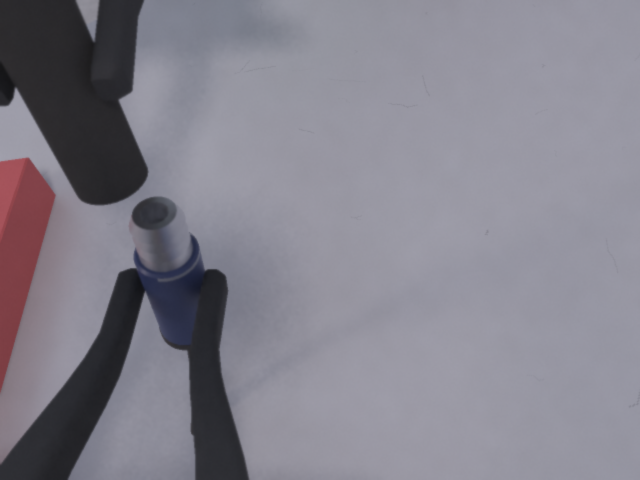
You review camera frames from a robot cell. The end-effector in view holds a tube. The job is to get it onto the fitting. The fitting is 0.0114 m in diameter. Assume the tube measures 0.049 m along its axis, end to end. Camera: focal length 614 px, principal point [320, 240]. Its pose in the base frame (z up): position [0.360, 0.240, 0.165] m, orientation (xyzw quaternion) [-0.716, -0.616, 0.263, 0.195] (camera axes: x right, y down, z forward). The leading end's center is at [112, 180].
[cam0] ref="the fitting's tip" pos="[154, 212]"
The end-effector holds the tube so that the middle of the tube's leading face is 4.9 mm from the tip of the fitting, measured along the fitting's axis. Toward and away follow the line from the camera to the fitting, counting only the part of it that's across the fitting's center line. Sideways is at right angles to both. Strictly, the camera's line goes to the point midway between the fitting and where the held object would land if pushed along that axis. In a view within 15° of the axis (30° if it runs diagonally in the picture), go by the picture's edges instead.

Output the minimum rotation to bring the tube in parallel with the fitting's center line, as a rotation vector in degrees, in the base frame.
[-7, 5, -1]

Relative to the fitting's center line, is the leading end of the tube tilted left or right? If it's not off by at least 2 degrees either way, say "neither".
right

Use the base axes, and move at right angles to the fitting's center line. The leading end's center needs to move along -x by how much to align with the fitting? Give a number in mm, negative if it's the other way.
-4.7

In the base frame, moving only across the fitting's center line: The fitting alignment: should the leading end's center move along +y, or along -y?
+y

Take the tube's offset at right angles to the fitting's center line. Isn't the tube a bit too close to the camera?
No

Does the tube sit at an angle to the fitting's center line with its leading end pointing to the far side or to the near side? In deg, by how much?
7 degrees to the near side

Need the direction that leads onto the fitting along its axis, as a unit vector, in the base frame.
[0.00, -0.14, -0.99]

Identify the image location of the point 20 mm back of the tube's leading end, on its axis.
[69, 94]

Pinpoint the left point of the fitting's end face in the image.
[132, 219]

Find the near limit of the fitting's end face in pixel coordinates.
[160, 228]

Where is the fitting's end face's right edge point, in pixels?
[176, 206]

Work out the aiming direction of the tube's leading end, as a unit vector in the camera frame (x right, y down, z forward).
[0.12, 0.68, 0.72]

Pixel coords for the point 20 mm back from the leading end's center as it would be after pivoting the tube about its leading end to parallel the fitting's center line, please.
[82, 99]

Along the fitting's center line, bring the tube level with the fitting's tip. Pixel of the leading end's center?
[118, 197]
